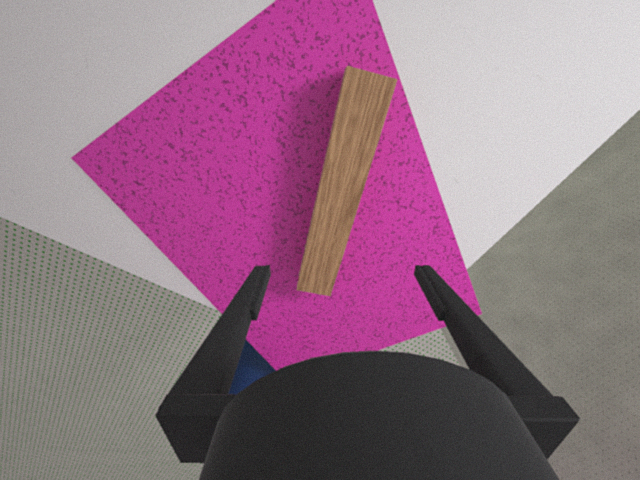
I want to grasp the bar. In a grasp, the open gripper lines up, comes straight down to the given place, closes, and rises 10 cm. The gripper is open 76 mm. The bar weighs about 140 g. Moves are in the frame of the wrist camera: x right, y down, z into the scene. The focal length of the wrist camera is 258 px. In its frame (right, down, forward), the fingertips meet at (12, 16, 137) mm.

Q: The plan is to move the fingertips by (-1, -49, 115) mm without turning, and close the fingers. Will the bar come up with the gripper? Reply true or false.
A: true

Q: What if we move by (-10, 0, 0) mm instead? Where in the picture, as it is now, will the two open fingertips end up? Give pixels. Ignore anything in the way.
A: (252, 268) and (395, 268)

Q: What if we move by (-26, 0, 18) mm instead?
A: (233, 266) and (359, 265)

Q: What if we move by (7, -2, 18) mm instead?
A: (287, 262) and (414, 262)

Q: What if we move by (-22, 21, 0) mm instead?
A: (228, 309) and (372, 309)
